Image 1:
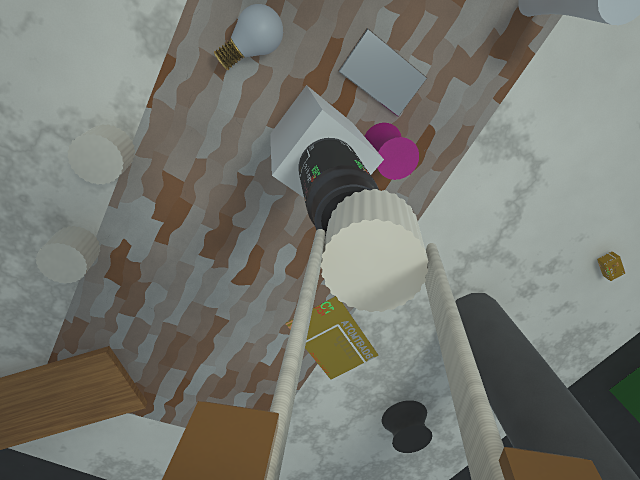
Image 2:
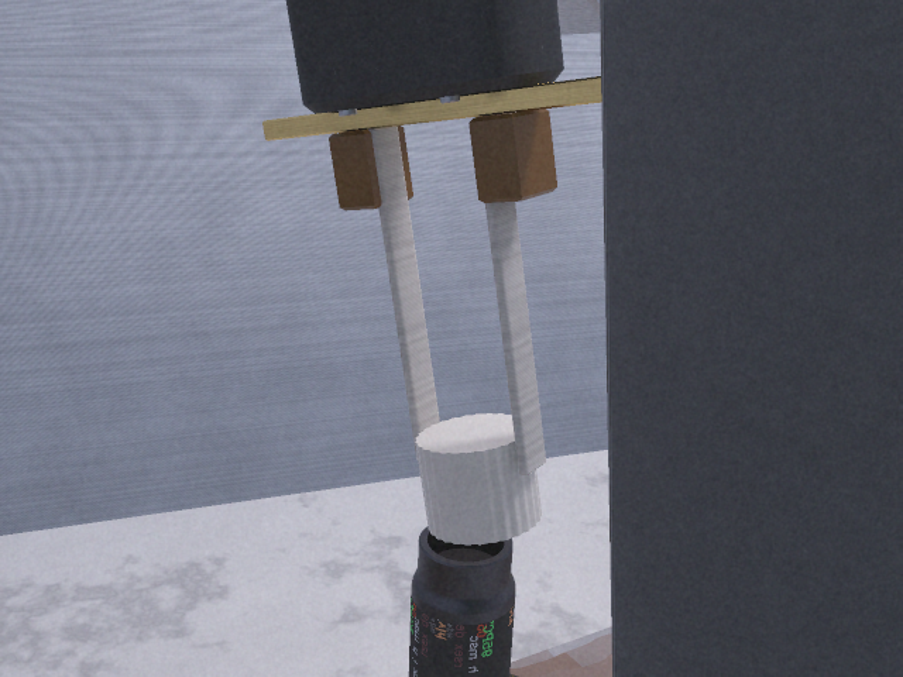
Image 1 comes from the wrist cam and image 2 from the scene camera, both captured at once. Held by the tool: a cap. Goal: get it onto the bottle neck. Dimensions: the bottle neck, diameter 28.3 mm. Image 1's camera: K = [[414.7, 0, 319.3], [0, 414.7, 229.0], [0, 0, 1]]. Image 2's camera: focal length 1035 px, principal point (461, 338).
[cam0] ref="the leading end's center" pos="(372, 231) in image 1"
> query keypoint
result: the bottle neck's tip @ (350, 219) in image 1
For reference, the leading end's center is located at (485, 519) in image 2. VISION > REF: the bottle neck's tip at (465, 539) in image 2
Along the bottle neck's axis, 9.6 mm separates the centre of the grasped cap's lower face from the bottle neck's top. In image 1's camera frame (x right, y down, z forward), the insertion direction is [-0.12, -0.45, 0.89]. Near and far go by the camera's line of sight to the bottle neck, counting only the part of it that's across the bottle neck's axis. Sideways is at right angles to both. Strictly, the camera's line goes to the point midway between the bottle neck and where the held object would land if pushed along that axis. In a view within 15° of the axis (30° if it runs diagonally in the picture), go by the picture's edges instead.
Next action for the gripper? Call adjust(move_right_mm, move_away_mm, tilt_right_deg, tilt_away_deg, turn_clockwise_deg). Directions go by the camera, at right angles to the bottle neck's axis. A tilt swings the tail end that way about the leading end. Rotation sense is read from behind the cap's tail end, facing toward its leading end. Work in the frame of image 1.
adjust(-5.5, -3.5, 11, 7, 0)
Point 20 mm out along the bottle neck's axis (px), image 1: (361, 243)
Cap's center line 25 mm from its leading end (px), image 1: (373, 264)
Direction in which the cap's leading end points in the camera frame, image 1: [0.10, -0.42, 0.90]
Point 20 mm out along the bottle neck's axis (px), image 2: (468, 480)
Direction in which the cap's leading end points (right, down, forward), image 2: [0.13, 0.96, 0.23]
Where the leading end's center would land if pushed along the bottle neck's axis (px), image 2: (483, 548)
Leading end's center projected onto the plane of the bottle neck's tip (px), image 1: (366, 220)
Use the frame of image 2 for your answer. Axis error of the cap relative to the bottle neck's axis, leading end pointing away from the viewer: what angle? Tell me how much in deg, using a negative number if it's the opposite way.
-7
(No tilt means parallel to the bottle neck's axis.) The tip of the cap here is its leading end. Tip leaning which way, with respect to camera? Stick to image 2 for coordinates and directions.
Toward the camera.
